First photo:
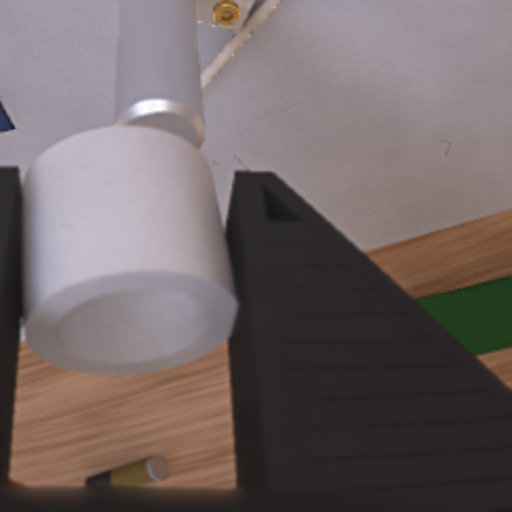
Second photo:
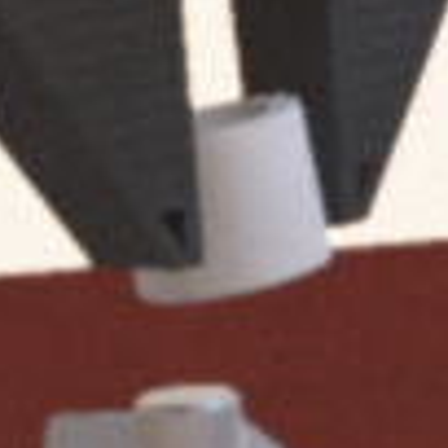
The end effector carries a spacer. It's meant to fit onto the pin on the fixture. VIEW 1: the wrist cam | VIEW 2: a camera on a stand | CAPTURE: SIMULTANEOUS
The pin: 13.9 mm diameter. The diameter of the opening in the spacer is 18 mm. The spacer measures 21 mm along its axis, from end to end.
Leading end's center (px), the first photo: (117, 190)
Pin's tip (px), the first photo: (159, 139)
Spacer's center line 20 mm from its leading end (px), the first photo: (132, 325)
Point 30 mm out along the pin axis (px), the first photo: (162, 310)
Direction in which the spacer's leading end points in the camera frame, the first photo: [-0.13, -0.80, 0.59]
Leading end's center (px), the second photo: (235, 274)
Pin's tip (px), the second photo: (184, 395)
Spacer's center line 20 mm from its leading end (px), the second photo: (202, 125)
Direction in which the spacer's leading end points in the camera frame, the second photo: [0.24, 0.95, 0.20]
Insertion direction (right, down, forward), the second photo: [0.13, 0.98, 0.17]
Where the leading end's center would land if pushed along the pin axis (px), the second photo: (246, 388)
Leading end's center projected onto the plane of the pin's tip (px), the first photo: (119, 111)
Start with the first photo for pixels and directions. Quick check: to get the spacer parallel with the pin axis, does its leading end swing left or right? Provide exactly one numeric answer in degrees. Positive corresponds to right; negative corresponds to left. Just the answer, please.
6
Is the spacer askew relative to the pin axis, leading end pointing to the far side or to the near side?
Near side
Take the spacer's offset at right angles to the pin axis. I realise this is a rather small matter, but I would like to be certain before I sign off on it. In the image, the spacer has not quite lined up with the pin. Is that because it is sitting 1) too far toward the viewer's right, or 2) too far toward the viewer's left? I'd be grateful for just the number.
2
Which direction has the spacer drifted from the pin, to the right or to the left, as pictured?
It has drifted to the left.
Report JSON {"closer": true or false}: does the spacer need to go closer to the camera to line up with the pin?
{"closer": false}
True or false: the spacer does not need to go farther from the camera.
False
